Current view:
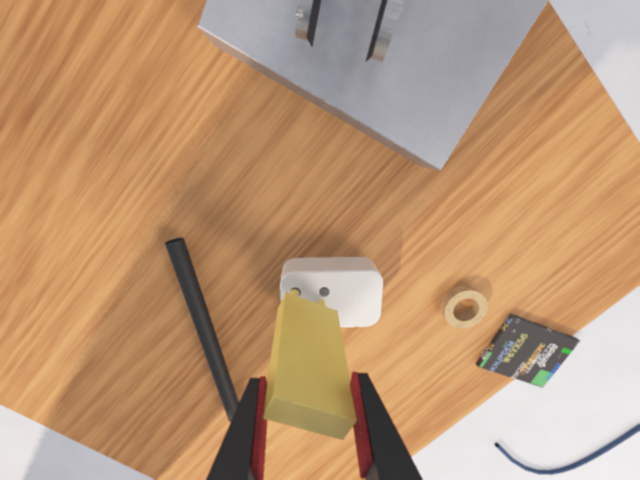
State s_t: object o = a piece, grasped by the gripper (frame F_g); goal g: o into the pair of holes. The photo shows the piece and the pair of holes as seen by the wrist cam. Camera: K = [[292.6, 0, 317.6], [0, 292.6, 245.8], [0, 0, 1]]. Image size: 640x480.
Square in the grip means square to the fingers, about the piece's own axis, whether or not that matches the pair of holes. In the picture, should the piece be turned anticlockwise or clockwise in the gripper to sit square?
anticlockwise
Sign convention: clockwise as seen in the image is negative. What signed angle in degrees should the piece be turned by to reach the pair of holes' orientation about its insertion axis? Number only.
24
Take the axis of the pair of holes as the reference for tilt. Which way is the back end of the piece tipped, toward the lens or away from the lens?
Away from the lens
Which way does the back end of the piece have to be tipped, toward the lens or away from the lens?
Toward the lens
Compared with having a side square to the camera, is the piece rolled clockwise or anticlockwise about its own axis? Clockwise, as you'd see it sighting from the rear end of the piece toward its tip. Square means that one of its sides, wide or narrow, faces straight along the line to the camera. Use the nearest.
Clockwise
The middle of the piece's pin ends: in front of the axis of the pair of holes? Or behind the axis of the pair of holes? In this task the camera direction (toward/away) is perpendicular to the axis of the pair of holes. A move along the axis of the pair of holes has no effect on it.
Behind
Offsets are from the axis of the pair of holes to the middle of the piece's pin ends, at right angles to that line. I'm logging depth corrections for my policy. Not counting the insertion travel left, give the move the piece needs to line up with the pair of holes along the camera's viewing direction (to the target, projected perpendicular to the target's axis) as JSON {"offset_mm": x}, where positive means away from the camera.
{"offset_mm": -2.6}
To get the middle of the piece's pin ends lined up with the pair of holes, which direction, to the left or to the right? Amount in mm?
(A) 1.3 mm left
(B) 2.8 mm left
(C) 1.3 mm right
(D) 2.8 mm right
C
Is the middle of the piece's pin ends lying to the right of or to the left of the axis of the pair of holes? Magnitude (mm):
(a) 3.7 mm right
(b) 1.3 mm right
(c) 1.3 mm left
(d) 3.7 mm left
c
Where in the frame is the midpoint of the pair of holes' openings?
(309, 292)
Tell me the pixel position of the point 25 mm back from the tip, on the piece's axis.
(308, 324)
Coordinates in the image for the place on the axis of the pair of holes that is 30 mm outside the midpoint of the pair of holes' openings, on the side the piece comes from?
(311, 321)
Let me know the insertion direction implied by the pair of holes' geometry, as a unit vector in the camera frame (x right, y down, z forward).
[-0.05, -0.32, 0.94]
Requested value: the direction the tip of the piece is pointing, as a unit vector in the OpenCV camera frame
[-0.04, -0.37, 0.93]
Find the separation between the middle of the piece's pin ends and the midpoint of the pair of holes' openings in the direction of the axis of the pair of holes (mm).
1.8 mm
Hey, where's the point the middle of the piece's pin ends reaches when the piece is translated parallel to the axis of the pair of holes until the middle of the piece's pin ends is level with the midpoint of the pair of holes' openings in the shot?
(307, 296)
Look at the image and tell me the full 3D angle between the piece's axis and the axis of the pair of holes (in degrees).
3°
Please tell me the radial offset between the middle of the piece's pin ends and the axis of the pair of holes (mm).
2.9 mm
